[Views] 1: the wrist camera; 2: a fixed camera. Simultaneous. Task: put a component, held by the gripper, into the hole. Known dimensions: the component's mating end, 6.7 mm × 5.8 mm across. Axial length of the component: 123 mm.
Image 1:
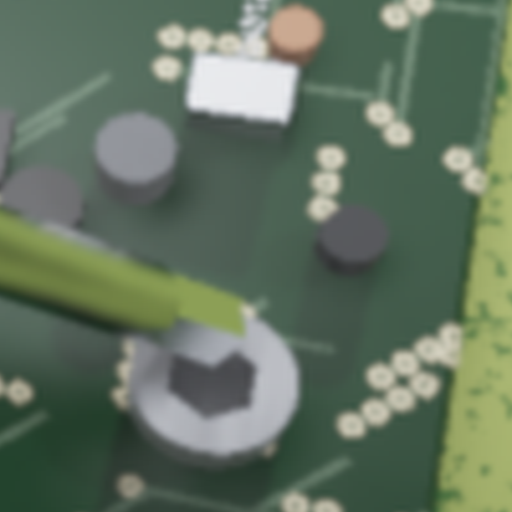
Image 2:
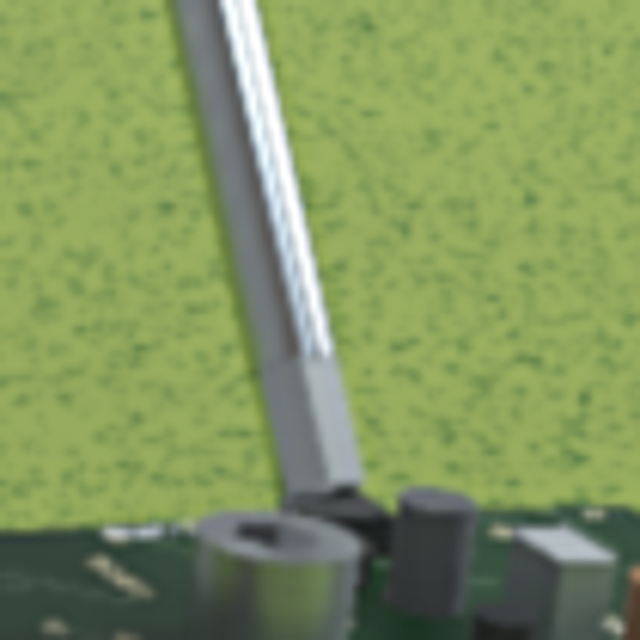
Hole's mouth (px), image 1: [212, 378]
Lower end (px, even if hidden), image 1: [211, 325]
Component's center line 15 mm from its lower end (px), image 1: [102, 287]
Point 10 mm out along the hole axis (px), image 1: [218, 355]
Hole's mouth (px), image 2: [277, 536]
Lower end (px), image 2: [322, 498]
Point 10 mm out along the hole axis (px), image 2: [295, 404]
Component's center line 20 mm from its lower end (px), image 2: [263, 235]
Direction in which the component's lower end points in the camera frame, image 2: [0.21, 0.97, -0.15]
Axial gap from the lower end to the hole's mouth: 2.5 mm
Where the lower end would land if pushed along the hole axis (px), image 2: [318, 531]
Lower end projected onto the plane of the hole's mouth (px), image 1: [210, 331]
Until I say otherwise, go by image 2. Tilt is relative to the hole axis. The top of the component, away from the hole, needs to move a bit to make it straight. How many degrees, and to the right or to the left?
20° to the right
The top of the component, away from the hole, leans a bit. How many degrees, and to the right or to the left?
20° to the left
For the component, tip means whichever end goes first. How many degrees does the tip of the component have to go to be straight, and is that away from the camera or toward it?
26°, away from the camera
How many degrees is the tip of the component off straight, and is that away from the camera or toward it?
26°, toward the camera
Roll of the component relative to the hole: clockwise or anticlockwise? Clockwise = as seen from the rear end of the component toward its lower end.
Anticlockwise
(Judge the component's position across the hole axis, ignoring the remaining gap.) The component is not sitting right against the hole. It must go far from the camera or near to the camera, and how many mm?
Near to the camera, by 2.6 mm.
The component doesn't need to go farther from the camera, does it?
No, it doesn't.
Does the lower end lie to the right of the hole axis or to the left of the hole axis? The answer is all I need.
Right
